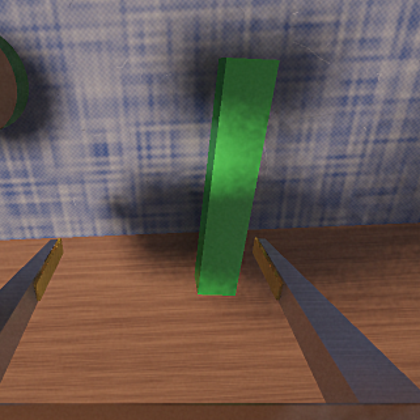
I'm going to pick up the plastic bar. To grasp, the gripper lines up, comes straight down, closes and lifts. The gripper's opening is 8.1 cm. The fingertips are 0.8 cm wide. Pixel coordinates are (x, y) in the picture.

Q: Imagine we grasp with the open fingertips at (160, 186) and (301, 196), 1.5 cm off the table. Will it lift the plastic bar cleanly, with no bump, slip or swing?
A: Yes.
